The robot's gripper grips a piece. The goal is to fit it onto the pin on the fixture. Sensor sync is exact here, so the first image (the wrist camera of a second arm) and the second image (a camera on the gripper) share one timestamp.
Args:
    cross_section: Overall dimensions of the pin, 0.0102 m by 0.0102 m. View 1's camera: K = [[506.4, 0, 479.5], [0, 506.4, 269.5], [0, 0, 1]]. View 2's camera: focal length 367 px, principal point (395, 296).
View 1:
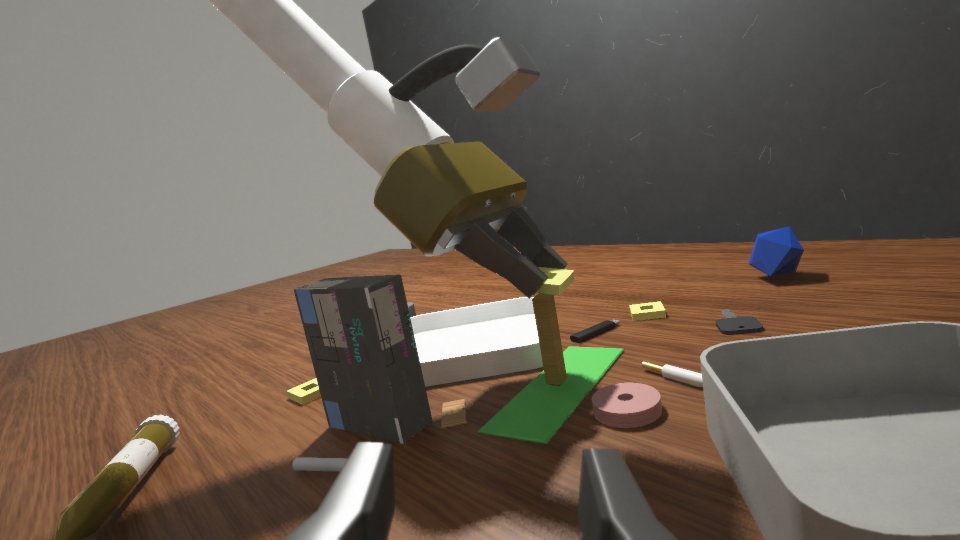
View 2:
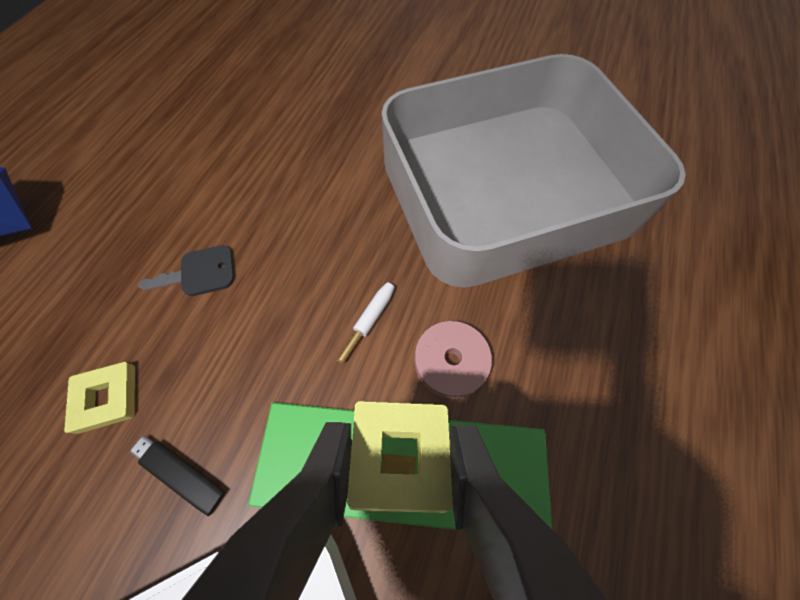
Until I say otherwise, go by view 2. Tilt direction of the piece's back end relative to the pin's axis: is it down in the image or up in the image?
up
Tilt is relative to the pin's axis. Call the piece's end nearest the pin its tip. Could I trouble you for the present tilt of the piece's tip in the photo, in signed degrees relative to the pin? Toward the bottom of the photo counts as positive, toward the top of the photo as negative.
+9°
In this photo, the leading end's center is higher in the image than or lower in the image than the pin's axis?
higher
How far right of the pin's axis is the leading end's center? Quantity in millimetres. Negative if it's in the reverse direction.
0
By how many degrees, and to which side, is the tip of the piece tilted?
5° to the left
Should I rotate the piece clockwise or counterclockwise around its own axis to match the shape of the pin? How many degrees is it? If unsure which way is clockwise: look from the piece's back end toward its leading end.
4 degrees clockwise
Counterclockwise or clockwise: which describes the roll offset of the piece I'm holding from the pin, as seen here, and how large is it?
Counterclockwise, 4°.
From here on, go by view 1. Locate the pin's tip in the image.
(542, 294)
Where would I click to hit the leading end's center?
(547, 285)
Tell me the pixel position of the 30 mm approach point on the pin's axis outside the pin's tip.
(534, 247)
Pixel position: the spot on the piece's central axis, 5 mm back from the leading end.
(546, 277)
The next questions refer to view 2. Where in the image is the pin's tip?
(397, 473)
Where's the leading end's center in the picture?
(399, 457)
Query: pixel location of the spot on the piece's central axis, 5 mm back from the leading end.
(400, 453)
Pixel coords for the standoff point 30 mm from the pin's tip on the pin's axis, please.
(397, 475)
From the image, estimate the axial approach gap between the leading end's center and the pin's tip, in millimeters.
6
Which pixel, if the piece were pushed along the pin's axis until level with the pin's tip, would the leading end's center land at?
(399, 457)
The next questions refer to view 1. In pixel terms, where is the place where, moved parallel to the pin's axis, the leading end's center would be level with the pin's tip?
(548, 294)
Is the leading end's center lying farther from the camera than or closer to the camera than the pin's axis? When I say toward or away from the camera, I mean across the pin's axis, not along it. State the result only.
closer
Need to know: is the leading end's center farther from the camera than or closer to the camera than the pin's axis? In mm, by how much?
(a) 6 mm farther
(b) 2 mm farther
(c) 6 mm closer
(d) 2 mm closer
d
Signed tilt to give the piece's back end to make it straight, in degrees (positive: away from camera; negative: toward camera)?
+8°
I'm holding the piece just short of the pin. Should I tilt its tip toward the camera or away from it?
Toward the camera.
